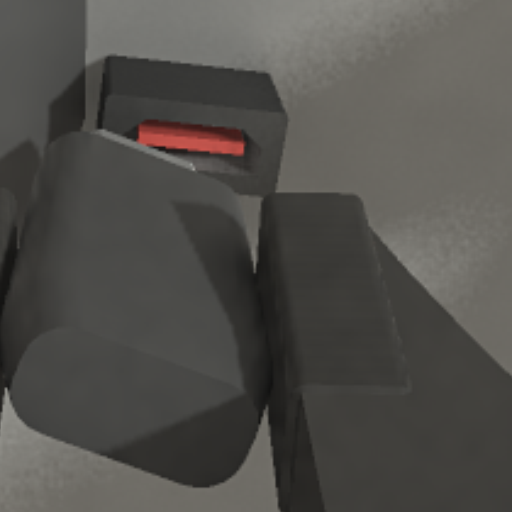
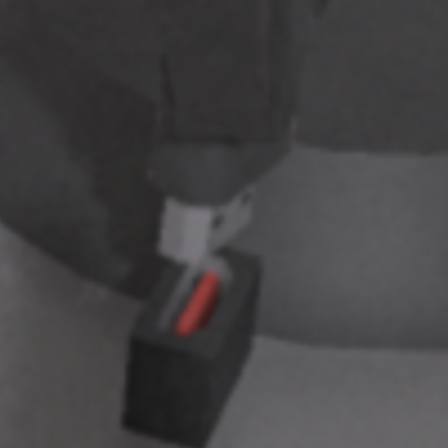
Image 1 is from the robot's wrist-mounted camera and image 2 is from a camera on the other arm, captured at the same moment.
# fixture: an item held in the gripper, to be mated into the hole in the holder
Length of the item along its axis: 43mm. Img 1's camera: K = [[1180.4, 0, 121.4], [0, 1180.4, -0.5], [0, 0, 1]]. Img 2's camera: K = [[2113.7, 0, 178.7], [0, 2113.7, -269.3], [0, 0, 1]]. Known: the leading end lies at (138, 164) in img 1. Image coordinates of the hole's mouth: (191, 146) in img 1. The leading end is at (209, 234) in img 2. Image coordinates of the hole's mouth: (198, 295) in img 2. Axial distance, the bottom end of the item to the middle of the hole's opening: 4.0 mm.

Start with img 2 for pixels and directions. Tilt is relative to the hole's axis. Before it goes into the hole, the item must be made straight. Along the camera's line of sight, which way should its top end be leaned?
Toward the camera
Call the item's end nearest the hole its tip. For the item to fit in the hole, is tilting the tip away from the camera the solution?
Yes
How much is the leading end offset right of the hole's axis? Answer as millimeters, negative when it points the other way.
+0.5
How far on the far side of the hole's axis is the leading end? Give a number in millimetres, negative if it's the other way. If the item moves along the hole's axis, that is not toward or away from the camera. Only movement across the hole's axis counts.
+5.7
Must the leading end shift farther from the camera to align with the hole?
No
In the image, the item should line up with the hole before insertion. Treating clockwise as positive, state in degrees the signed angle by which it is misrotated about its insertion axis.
+14°
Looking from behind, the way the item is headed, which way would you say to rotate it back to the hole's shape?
Counterclockwise.
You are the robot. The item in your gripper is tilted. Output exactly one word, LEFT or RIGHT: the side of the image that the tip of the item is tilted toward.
LEFT
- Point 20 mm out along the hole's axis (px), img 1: (209, 236)
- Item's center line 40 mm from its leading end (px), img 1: (135, 383)
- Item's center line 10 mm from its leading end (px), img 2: (221, 157)
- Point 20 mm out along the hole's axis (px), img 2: (214, 140)
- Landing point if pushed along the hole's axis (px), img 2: (206, 263)
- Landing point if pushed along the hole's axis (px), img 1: (137, 148)
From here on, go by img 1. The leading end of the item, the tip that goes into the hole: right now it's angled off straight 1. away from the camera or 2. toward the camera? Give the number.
1
